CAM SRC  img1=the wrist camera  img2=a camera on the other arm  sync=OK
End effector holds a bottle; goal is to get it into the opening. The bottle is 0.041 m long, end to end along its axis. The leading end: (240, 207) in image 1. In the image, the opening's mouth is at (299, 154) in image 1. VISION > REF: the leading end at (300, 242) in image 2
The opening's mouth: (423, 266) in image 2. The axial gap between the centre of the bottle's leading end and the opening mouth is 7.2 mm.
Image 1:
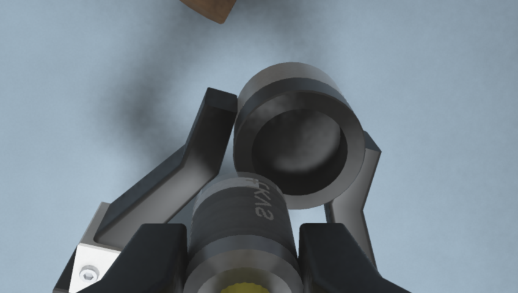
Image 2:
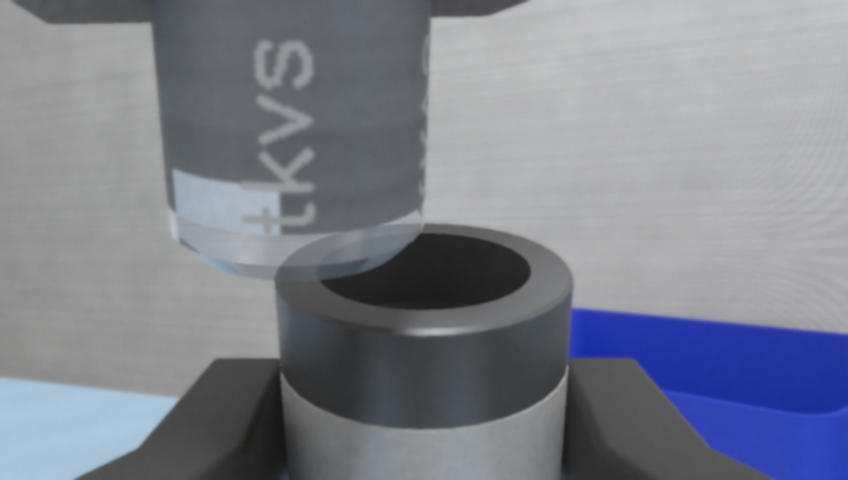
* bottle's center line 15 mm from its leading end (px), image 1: (242, 251)
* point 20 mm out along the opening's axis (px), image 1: (311, 200)
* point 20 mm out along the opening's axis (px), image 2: (423, 70)
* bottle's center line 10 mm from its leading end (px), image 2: (297, 124)
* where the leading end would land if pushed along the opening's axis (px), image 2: (305, 320)
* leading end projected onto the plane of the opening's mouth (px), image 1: (240, 191)

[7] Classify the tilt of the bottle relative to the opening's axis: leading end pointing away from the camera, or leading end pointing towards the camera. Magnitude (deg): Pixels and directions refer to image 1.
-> 2 degrees towards

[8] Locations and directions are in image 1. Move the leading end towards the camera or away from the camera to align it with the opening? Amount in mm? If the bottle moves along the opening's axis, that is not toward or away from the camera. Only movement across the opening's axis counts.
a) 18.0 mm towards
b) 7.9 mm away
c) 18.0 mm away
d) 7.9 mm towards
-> d

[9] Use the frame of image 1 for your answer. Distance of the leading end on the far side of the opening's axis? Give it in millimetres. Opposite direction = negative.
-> 7.9

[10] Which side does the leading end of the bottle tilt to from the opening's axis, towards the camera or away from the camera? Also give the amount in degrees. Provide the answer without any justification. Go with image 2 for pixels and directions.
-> 1 degree away
